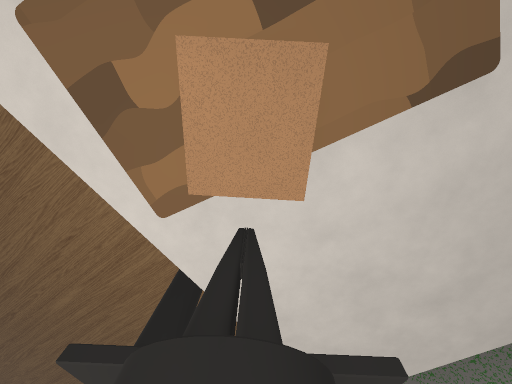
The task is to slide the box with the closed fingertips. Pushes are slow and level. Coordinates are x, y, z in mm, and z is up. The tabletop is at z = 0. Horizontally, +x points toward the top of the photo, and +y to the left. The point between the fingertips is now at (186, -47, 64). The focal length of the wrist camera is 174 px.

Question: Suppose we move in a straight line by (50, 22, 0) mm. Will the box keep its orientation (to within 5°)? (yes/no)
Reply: no

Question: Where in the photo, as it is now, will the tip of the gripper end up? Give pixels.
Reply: (214, 173)

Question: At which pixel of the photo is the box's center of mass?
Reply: (251, 129)

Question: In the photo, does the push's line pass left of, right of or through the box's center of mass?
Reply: Left of it
